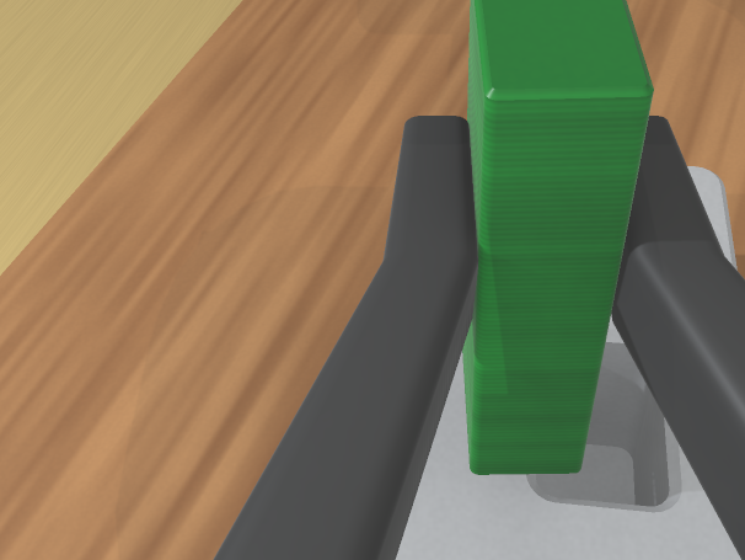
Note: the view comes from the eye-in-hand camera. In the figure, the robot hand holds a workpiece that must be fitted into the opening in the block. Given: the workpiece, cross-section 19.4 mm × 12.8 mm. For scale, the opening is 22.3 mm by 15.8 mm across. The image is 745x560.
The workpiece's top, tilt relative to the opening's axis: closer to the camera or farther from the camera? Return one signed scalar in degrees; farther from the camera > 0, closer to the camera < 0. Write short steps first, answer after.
If it were straight, the workpiece would be seen about 30° from end-on
It's seen about 33° from end-on
Its top leans 33 - 30 = 3° farther from the camera, so its tip points closer to the camera
Final answer: 3
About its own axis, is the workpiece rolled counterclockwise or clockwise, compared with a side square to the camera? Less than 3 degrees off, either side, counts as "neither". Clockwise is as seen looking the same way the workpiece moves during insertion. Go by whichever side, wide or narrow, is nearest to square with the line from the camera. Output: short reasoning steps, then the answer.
Across its tip, its midline runs from (470, 403) to (566, 401)
Square to the camera, that would run from (470, 396) to (566, 409)
So it's rolled about 10° counterclockwise
Final answer: counterclockwise
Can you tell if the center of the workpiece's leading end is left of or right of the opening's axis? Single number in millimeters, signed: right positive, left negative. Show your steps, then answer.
Tip at (518, 402), opening at (601, 411)
Gap along the axis ≈ 4.9 mm
Pushed straight in, it lands at (516, 422)
Its miss has a component of 82.5 px left
Scale that way ≈ 8.16 px/mm
Offset = 82.5 / 8.16 = 10.1 mm
Final answer: -10.1
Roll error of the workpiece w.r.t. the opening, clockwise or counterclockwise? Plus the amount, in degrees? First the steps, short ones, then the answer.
Across its tip, its midline runs from (470, 403) to (566, 401)
Matched to the opening, that would run from (470, 398) to (566, 407)
So it's rolled about 7° counterclockwise
Final answer: 7 degrees counterclockwise
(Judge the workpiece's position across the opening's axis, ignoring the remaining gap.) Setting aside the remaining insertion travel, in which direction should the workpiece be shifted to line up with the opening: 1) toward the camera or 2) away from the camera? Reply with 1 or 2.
2
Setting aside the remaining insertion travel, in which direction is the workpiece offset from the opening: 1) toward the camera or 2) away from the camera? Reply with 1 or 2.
1
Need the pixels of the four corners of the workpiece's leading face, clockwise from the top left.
(466, 341), (557, 339), (576, 471), (474, 472)
